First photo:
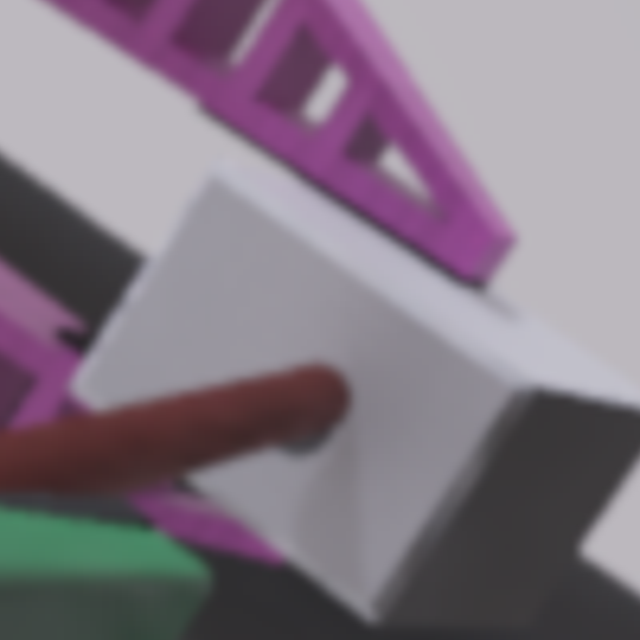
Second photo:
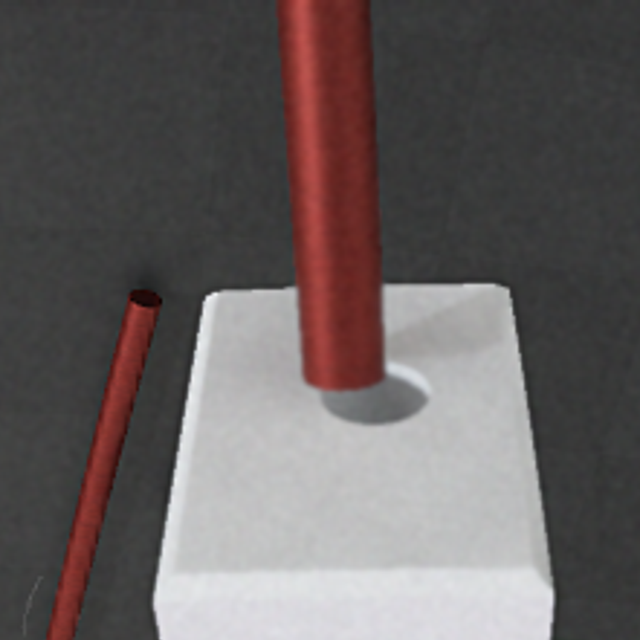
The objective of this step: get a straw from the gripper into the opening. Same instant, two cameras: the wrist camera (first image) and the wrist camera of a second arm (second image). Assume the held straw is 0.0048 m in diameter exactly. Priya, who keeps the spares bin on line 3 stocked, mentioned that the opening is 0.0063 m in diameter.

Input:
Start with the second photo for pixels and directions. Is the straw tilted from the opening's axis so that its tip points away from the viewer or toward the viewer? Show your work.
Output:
If it were straight, the straw would be seen about 55° from end-on
It's seen about 68° from end-on
Its rear end leans 68 - 55 = 13° away from the viewer, so its tip points toward the viewer
So: toward
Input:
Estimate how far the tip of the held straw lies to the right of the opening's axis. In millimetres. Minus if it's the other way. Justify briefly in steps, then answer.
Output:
Tip at (344, 375), opening at (375, 393)
Gap along the axis ≈ 0.6 mm
Pushed straight in, it lands at (344, 384)
Its miss has a component of 30.2 px to the left
Scale that way ≈ 17.4 px/mm
Offset = 30.2 / 17.4 = 1.7 mm
So: -1.7
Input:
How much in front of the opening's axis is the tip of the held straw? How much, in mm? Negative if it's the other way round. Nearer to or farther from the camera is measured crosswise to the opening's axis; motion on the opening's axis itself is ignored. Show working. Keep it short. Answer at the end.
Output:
The second photo: tip at (344, 375), opening at (375, 393)
The first photo: tip at (317, 397), opening at (296, 411)
Let g be the gap along the axis, d the offset away from the second photo's camera, and s the offset to the right in the second photo
s ≈ -1.7 mm
In the second photo it looks 1.1 mm out along the axis: 0.82 g + 0.58 d + 0.01 s = 1.1
In the first photo it looks -1.2 mm out along the axis: 0.39 g - 0.84 d + 0.37 s = -1.2
Solving: g = 0.7 mm, d = 1.0 mm
So: -1.0
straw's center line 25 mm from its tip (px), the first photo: (230, 421)
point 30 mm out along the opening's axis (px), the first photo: (103, 381)
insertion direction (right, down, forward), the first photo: [0.50, 0.07, 0.86]
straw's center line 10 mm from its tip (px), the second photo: (335, 209)
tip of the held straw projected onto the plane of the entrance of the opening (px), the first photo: (320, 398)
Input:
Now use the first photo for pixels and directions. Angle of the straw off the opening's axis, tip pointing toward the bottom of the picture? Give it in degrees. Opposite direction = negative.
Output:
-5
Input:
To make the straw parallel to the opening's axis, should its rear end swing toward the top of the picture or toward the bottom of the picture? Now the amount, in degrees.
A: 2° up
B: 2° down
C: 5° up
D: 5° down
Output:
C
